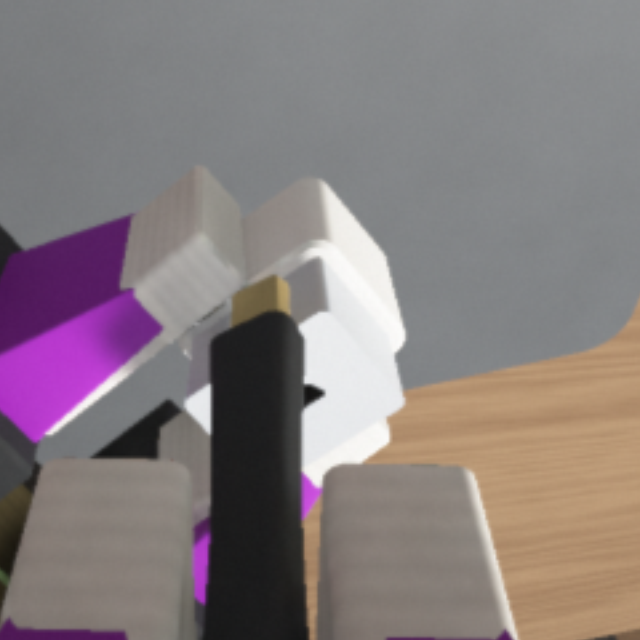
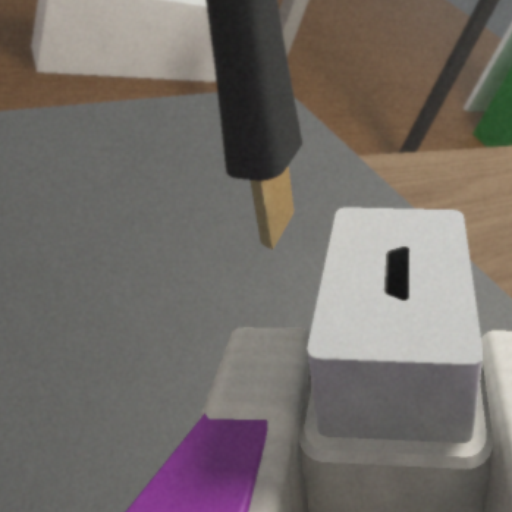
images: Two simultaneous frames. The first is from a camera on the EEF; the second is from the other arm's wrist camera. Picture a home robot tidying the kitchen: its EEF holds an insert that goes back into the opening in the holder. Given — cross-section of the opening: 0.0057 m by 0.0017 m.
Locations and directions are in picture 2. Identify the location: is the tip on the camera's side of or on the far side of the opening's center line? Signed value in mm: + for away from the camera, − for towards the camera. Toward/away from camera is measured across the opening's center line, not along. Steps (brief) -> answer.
Picture 2: tip at [277, 229], opening at [397, 271]
Picture 1: tip at [257, 289], opening at [294, 403]
Let g be the gap along the axis, d the offset away from picture 2's camera, and s the offset to the right in picture 2
s ≈ -10.2 mm
In picture 2 it looks 3.6 mm out along the axis: 0.7 g + 0.7 d + 0.12 s = 3.6
In picture 1 it looks -9.1 mm out along the axis: 0.63 g - 0.55 d + 0.55 s = -9.1
Solving: g = 0.3 mm, d = 6.6 mm
Answer: 6.6
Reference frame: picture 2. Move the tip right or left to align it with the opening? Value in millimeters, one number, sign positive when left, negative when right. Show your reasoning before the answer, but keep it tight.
Tip at [277, 229], opening at [397, 271]
Gap along the axis ≈ 0.2 mm
Pushed straight in, it lands at [277, 231]
Its miss has a component of 116.6 px left
Scale that way ≈ 11.42 px/mm
Offset = 116.6 / 11.42 = 10.2 mm
Answer: -10.2
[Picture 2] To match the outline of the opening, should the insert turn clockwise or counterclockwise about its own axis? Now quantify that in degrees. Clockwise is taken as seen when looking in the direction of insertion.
9° counterclockwise
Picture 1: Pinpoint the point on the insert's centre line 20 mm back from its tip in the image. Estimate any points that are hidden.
[256, 458]
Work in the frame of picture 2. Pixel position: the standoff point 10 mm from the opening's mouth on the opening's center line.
[397, 172]
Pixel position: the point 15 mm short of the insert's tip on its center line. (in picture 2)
[255, 82]
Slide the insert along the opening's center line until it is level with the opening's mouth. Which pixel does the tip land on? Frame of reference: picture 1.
[257, 288]
